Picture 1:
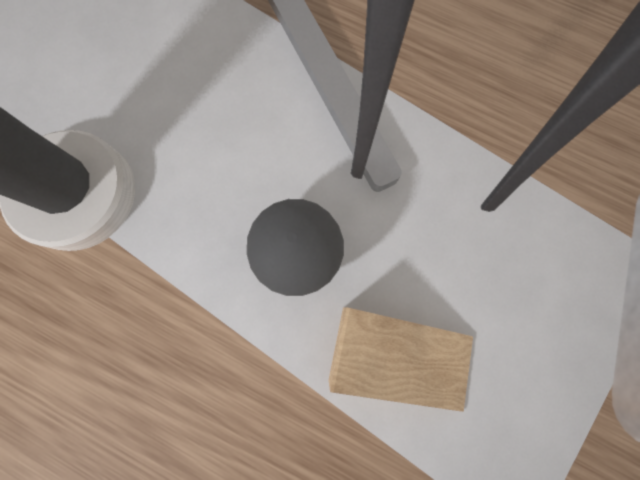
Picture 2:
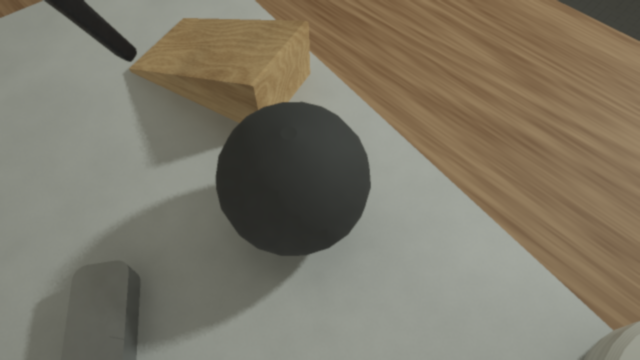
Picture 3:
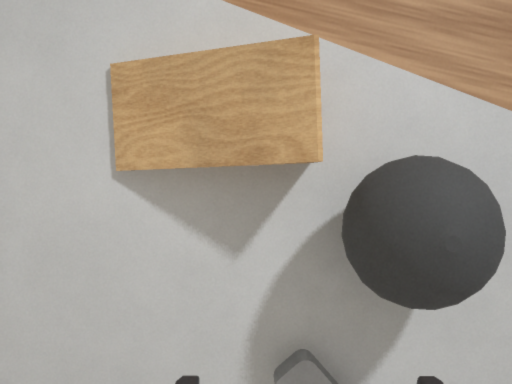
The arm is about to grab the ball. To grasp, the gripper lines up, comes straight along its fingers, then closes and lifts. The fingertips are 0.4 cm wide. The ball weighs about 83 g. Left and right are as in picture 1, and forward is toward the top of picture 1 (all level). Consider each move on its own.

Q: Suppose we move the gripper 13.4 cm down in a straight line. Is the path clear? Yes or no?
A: No

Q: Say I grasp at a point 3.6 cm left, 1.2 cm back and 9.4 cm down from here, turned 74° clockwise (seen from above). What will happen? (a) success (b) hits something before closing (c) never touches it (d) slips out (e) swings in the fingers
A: d
